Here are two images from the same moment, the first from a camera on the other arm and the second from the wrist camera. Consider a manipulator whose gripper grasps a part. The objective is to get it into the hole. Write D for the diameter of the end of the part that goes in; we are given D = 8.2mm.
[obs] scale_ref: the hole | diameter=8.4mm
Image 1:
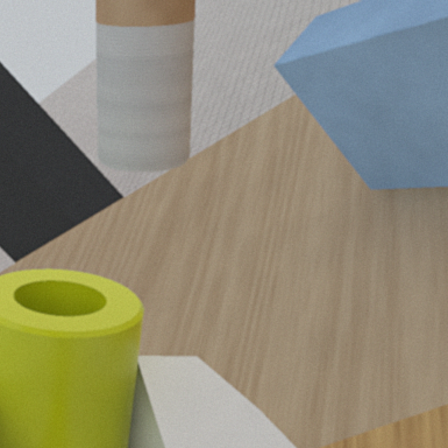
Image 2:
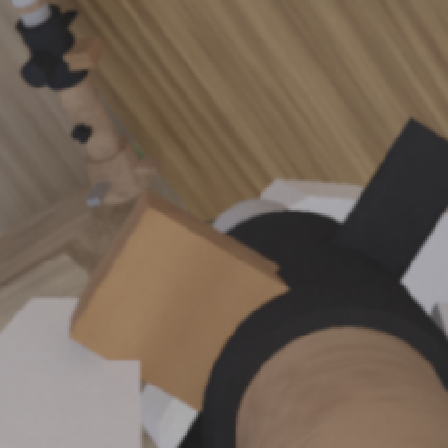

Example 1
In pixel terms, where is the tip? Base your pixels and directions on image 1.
(143, 159)
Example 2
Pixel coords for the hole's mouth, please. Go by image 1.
(60, 297)
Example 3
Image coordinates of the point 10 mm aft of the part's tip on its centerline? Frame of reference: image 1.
(144, 43)
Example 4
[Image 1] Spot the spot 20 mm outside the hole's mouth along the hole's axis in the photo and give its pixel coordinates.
(78, 66)
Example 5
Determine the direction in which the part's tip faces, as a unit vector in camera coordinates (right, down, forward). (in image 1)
[0.04, 0.91, 0.42]
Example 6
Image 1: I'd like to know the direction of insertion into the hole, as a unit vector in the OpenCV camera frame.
[-0.06, 0.93, 0.36]
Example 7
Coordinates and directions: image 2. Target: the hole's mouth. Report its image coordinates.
(238, 330)
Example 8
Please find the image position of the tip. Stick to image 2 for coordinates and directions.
(257, 249)
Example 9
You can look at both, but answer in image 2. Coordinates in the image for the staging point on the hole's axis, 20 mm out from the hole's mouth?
(268, 377)
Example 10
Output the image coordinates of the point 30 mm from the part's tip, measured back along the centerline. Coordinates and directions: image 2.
(316, 372)
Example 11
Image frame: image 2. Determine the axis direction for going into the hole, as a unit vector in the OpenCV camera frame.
[-0.11, -0.04, 0.99]
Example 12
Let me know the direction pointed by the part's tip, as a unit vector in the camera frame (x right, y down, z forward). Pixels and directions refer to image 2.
[-0.10, -0.16, 0.98]
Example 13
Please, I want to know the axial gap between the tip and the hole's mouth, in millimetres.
12 mm
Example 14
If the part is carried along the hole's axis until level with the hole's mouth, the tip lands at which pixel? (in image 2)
(241, 235)
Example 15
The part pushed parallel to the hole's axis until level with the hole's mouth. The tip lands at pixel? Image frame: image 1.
(129, 282)
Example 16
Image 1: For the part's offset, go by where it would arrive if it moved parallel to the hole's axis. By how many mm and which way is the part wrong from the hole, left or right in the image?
6 mm right
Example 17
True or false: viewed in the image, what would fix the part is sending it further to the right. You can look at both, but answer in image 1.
False
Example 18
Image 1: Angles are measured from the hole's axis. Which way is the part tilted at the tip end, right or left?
Right
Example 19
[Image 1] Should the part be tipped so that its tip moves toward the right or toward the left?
Its tip should move toward the left.
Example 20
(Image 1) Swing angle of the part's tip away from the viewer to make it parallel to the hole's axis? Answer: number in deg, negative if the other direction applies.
-4
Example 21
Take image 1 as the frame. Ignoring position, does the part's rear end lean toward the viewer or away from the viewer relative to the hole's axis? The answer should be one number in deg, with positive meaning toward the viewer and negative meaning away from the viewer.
4
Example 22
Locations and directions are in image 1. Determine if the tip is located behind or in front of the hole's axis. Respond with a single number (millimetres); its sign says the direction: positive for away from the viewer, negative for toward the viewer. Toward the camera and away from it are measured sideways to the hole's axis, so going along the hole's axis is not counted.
5
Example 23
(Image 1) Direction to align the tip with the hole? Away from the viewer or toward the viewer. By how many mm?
toward, 5 mm
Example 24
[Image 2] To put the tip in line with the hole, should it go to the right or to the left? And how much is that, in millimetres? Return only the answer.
0 mm
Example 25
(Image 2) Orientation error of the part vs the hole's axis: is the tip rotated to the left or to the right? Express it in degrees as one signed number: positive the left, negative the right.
-1
